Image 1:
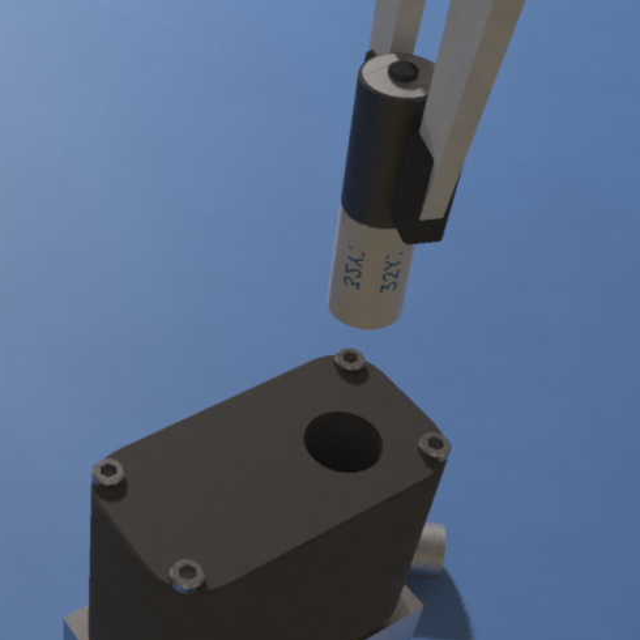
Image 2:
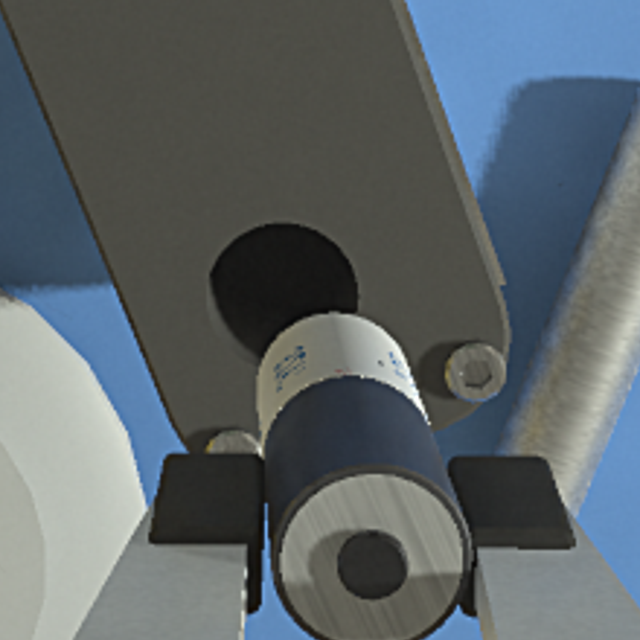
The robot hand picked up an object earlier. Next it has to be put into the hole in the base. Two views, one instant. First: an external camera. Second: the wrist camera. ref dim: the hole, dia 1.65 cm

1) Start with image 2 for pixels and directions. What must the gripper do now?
Tilt the object's tail end 2 degrees to the left and 2 degrees toward the bottom of the picture, pivoting on its leading end. Move the object 5.0 mm to the left. Then push it straight in.
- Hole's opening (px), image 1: [343, 441]
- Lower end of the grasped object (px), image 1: [364, 305]
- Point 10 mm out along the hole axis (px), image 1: [351, 409]
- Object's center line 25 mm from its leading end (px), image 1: [382, 199]
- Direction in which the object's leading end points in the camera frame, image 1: [-0.02, 0.69, 0.72]
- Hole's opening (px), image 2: [282, 297]
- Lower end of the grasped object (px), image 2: [333, 387]
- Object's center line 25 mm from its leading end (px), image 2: [350, 462]
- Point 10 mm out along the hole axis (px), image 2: [281, 320]
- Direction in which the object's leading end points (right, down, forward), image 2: [-0.02, -0.28, 0.96]
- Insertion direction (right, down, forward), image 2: [0.02, -0.31, 0.95]
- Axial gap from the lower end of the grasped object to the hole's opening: 34.2 mm
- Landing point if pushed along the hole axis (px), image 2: [328, 298]
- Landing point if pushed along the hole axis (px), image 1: [336, 423]
